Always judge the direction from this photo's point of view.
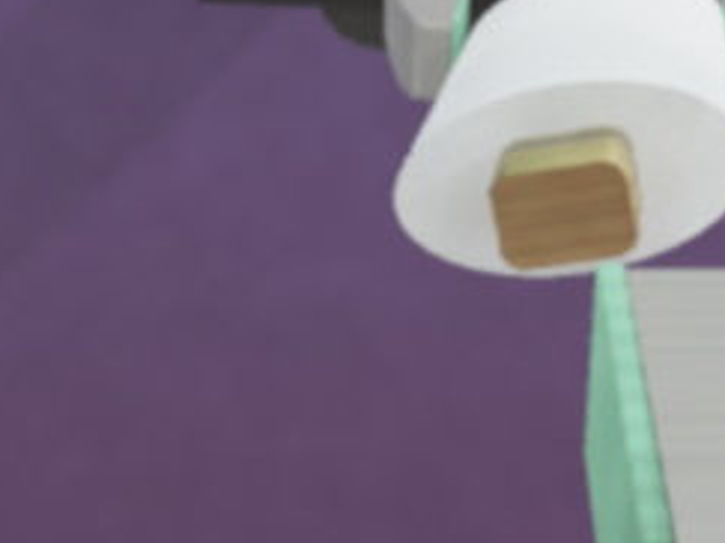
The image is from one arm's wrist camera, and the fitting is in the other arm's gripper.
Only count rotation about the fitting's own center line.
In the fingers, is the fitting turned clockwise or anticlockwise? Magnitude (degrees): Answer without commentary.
13 degrees anticlockwise
